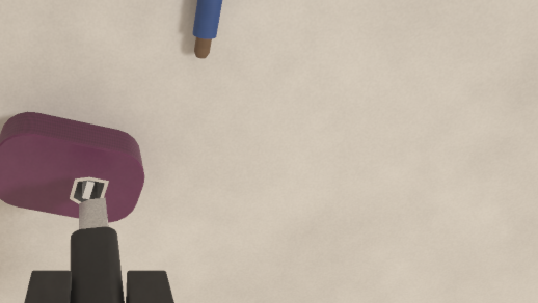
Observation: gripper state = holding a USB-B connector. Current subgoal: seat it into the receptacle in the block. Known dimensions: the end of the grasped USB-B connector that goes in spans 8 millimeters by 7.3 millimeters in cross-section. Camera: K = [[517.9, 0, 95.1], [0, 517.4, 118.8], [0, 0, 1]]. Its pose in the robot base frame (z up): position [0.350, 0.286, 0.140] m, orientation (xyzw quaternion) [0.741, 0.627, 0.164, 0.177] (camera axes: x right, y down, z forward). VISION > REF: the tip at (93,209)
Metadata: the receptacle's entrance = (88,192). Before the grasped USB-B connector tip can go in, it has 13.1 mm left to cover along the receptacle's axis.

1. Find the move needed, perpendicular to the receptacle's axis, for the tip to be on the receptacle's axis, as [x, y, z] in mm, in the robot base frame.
[3.3, -1.8, 0.0]
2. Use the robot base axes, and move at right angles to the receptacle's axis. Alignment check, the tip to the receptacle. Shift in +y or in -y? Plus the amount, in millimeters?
-y, 1.8 mm
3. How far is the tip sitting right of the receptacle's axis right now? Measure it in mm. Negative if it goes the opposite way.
1.3
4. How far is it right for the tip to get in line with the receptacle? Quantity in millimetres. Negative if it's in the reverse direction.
-1.3
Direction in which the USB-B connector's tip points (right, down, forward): [-0.04, -0.54, 0.84]
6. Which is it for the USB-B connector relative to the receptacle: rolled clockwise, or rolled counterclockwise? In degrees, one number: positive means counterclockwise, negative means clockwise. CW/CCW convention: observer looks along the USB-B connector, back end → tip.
20.2
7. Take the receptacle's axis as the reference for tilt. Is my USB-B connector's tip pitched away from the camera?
No.
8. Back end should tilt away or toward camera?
toward
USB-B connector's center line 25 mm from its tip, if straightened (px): (95,277)
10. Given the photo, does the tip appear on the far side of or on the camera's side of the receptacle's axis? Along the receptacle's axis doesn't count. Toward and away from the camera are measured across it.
Camera's side
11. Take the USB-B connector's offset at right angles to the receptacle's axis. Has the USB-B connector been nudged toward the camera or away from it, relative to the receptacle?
Toward it
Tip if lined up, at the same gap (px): (88,220)
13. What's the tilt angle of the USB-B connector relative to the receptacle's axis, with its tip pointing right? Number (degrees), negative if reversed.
-0.9
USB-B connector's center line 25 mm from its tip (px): (96,283)
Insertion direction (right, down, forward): [-0.02, -0.47, 0.88]
